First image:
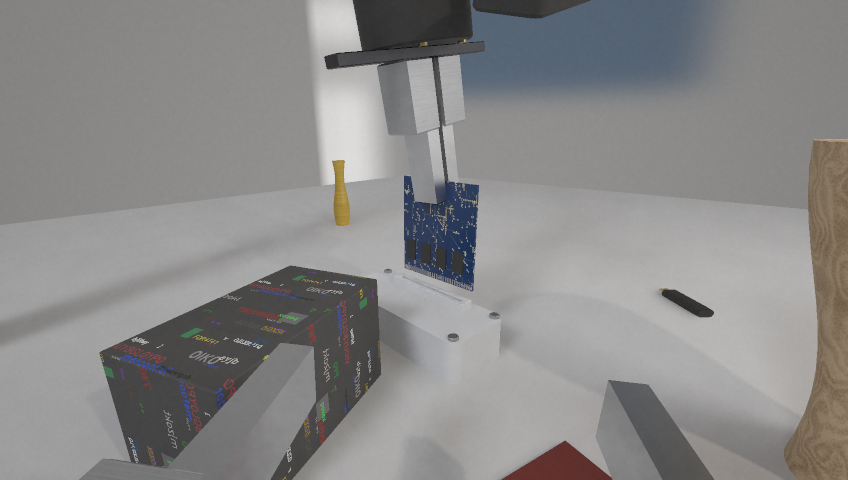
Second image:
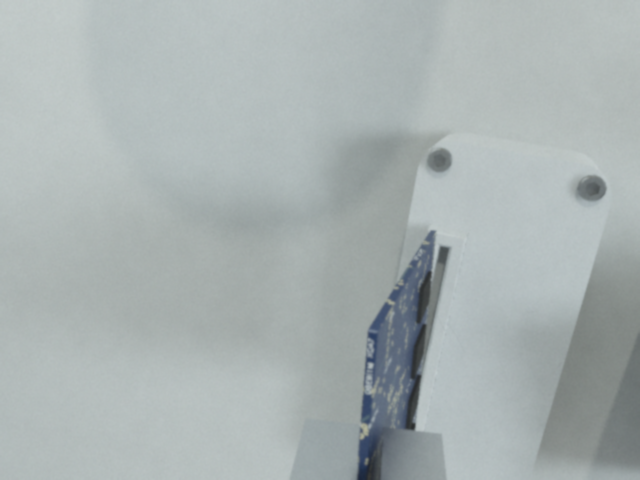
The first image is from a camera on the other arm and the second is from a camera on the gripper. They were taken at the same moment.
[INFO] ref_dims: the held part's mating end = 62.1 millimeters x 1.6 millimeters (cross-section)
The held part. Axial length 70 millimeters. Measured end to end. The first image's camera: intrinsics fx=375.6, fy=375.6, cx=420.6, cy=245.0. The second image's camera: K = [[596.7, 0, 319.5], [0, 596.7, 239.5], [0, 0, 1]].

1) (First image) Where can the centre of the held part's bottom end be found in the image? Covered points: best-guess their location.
(436, 278)
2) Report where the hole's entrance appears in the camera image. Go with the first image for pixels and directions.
(429, 287)
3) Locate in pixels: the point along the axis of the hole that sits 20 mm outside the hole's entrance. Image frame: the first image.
(429, 261)
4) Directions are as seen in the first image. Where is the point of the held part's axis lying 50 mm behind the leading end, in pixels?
(437, 209)
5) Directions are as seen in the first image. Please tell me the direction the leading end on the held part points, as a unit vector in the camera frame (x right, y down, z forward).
[-0.01, 0.95, 0.31]
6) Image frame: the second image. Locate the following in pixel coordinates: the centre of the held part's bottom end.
(422, 340)
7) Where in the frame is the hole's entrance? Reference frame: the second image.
(422, 350)
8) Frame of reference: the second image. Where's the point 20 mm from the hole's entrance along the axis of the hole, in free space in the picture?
(410, 383)
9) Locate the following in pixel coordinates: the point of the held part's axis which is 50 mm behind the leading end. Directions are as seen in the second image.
(383, 441)
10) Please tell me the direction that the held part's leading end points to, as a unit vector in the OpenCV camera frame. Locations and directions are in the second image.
[0.31, -0.23, 0.92]
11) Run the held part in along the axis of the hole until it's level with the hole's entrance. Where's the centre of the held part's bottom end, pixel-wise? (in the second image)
(426, 328)
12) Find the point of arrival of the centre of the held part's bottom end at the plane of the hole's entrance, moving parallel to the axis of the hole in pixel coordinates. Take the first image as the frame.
(436, 289)
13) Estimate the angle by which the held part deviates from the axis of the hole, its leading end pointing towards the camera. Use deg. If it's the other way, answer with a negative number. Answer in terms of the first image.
-1
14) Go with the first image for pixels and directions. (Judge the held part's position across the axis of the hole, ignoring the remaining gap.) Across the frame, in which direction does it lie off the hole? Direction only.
right
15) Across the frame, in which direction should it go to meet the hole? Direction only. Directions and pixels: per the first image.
left
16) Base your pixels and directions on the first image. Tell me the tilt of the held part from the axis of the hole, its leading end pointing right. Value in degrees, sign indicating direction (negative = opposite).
-1
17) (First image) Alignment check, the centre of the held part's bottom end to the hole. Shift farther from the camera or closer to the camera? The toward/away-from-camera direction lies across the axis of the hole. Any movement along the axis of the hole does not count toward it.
Farther
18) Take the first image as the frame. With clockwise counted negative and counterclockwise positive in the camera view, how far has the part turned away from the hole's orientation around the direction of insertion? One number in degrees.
+5°
